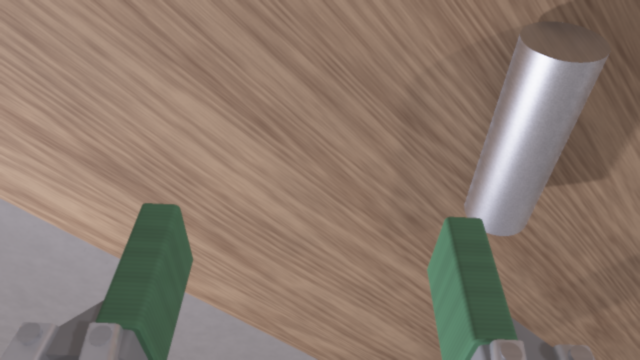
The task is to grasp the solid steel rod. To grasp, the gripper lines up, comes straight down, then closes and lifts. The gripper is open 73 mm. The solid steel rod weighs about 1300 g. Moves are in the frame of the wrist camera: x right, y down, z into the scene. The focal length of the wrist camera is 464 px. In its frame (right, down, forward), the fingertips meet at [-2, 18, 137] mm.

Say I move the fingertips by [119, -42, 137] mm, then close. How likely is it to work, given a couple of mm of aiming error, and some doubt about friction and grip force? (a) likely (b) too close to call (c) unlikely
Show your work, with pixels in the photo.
Open fingertips: [456, 135] and [579, 141]
Their height above the table: 15 mm
Way in: clear.
The fingers overlap it by 26 mm from their tips.
Width at the pads: 41 mm
Once gripped, the pads press on it head-on.
Weight: about 1300 g
Center of mass: [524, 140], 3 mm horizontally from the middle of where it's gripped
The pads can hold that.
Answer: a
